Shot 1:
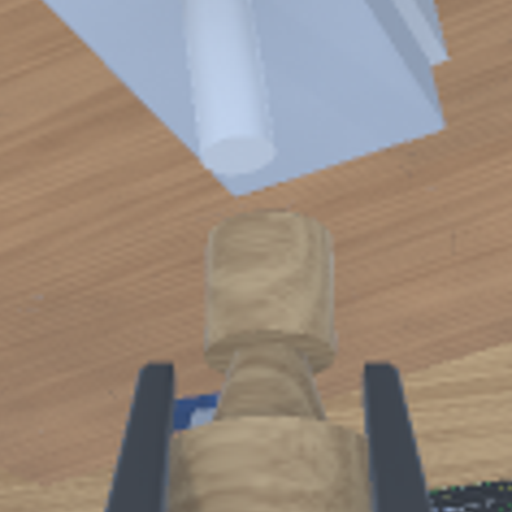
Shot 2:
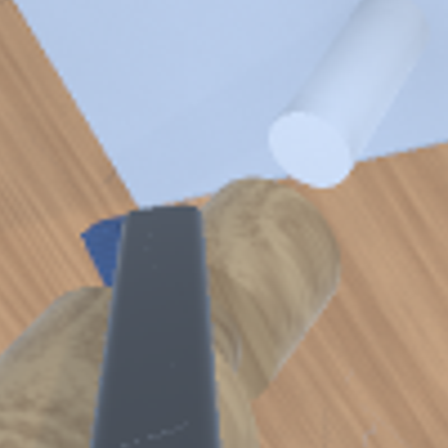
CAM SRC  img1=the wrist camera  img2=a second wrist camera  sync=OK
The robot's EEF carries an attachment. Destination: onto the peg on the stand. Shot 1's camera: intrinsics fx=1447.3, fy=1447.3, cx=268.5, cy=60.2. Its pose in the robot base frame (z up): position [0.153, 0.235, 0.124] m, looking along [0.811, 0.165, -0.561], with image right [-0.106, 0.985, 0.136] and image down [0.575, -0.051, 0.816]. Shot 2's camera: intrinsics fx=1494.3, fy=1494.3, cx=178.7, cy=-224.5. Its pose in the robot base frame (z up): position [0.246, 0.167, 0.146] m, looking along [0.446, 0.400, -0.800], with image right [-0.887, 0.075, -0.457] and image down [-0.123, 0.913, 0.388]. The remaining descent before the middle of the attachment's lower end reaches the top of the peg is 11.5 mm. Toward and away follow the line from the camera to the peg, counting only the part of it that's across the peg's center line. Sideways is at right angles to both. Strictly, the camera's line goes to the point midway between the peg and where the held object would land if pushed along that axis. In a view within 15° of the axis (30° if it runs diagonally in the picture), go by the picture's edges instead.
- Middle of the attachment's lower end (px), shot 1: [269, 238]
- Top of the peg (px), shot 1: [238, 155]
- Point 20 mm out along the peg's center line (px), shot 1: [261, 314]
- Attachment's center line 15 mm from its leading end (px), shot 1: [269, 368]
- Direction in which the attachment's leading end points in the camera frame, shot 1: [0.00, -0.83, 0.56]
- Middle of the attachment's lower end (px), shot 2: [272, 245]
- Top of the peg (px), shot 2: [309, 150]
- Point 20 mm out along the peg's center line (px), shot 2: [219, 287]
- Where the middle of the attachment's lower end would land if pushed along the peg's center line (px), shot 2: [321, 169]
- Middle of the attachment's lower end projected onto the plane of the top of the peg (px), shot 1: [256, 149]

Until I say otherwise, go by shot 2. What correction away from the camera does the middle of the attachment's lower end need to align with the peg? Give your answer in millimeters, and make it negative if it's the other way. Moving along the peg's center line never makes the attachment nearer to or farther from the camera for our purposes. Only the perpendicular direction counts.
-1.2

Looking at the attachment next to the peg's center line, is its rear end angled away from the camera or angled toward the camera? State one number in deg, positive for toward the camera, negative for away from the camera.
6.3

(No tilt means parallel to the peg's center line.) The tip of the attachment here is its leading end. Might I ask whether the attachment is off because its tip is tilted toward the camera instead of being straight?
No
